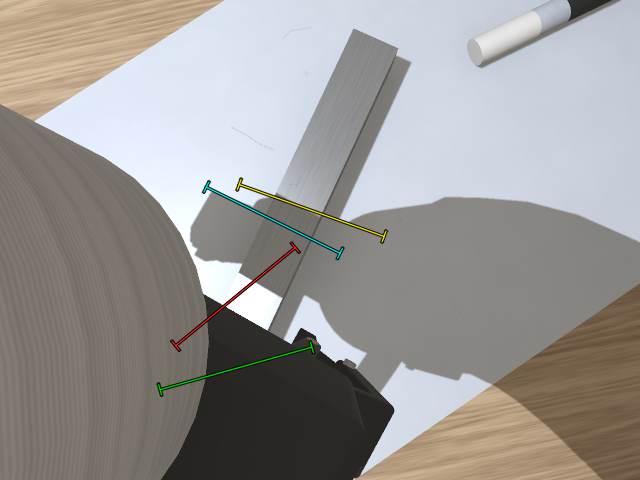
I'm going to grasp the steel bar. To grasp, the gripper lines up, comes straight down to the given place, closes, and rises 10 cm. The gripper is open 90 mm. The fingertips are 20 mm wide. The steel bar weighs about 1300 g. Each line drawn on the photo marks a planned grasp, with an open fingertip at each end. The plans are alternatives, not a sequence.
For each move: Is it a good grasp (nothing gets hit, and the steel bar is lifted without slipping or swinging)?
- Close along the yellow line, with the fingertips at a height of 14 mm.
Yes
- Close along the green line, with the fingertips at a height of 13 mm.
No
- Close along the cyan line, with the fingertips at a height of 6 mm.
Yes
